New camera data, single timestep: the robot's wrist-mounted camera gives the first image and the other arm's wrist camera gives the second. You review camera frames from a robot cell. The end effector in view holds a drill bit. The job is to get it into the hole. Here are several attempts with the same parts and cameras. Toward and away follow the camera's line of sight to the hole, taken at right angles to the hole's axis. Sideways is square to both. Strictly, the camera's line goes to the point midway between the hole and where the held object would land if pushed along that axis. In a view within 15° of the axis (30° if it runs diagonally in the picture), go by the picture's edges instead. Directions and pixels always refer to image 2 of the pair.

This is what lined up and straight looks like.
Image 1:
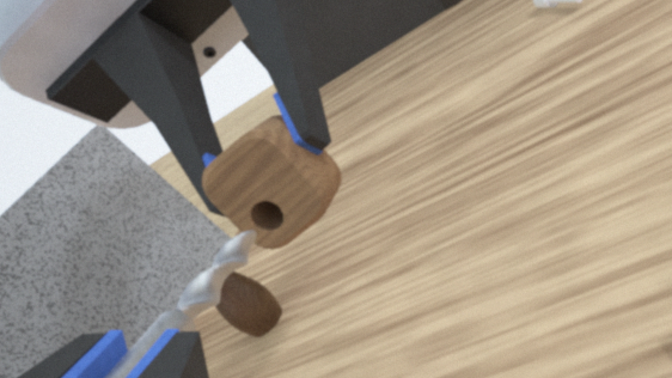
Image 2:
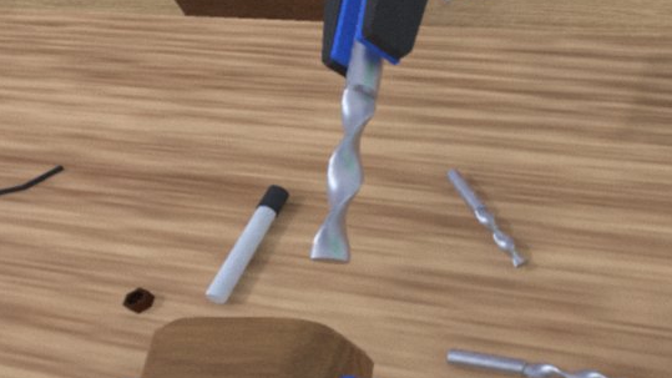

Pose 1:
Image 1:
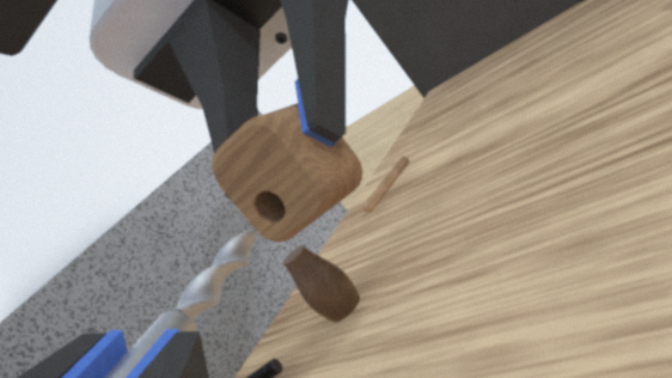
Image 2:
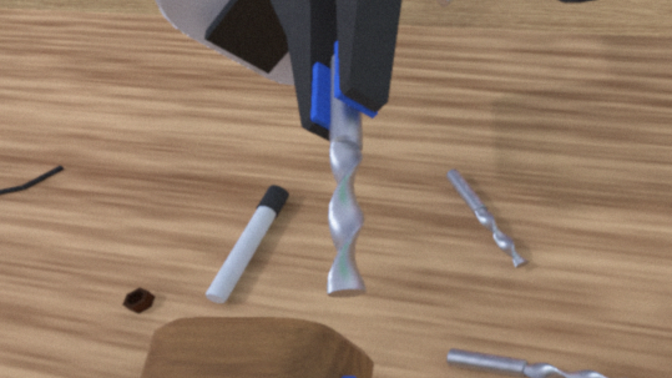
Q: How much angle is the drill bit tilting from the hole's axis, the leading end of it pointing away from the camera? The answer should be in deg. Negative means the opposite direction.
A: -14

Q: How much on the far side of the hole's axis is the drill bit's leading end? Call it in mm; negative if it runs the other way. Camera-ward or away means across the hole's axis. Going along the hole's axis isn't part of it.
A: +2.4

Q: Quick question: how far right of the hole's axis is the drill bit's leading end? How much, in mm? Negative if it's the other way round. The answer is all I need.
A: +3.9

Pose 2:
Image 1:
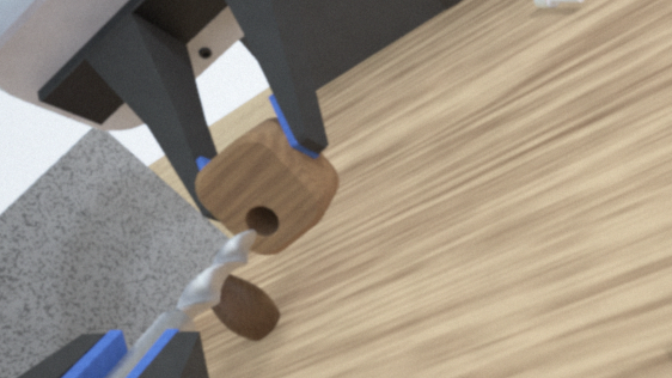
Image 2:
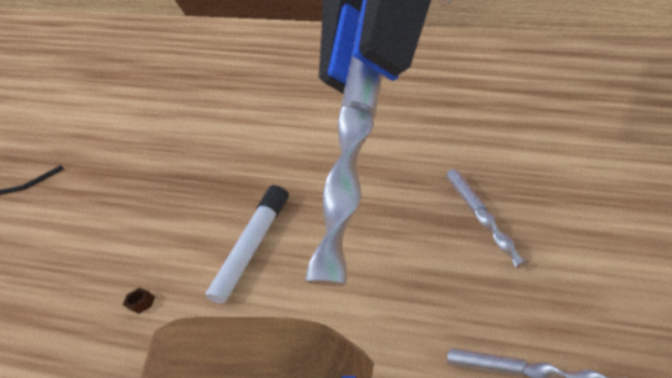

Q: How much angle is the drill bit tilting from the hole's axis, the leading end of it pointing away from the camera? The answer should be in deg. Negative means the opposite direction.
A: 0

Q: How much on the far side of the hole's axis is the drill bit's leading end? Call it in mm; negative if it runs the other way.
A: 0.0

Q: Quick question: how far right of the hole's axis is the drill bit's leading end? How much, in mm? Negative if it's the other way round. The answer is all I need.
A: 0.0
